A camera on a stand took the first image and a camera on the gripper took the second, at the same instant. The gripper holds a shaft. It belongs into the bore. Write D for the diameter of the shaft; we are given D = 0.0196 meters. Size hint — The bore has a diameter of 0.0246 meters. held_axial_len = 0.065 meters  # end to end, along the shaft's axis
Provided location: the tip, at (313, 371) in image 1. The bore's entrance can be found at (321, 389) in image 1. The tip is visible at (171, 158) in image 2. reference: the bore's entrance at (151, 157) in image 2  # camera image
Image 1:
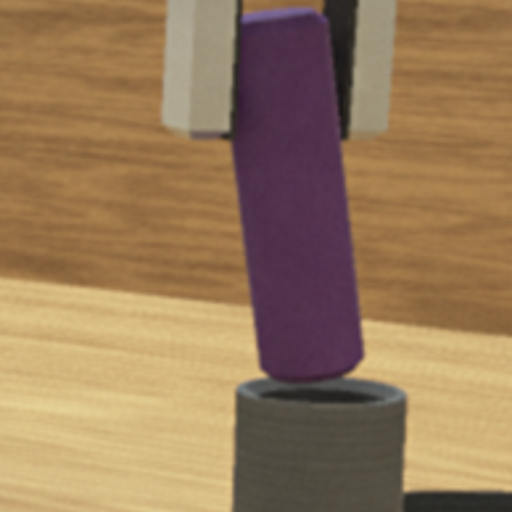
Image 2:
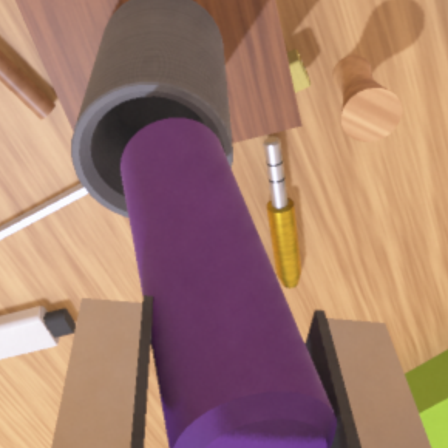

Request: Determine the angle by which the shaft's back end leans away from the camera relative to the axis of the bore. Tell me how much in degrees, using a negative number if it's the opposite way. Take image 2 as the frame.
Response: 0
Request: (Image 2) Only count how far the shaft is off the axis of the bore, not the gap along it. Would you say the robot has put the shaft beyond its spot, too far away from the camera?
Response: No
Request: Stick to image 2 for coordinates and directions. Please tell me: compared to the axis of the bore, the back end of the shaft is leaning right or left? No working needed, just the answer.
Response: Right
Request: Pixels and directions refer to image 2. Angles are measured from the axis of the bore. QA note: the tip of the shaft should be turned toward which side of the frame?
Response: Right
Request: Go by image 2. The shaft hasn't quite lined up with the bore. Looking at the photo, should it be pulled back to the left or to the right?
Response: It should be pulled back to the left.
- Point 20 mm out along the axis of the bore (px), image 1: (326, 282)
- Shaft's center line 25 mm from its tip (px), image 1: (297, 238)
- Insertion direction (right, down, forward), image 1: [-0.04, 0.98, 0.19]
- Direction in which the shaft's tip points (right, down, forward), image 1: [0.11, 0.95, 0.29]
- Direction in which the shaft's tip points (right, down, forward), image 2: [-0.17, -0.59, 0.79]
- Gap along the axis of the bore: 4.0 mm
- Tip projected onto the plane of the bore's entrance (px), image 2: (171, 148)
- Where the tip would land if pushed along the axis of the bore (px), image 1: (312, 393)
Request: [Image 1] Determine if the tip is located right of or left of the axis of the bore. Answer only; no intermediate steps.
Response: Left
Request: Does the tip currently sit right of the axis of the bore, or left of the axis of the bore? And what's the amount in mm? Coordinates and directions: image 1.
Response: 1.7 mm left
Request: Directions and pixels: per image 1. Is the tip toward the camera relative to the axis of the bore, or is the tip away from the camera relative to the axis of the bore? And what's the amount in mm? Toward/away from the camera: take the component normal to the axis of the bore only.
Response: 4.2 mm toward
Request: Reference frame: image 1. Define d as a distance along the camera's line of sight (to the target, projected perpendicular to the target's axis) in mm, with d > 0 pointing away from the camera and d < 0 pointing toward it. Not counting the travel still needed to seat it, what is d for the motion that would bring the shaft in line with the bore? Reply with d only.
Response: 4.2
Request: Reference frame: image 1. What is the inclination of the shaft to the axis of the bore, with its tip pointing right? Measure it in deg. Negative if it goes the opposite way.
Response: 9
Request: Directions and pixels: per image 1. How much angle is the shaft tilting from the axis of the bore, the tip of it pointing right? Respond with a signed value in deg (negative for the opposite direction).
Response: 9
